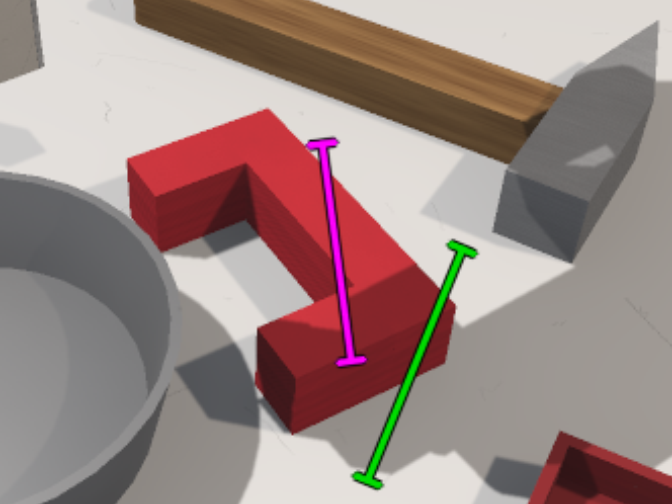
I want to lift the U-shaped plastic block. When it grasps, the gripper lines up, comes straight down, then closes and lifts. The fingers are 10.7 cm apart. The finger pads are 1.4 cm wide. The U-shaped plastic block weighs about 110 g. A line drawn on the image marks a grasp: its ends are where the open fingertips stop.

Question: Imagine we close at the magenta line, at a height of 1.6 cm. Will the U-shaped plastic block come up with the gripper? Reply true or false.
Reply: false
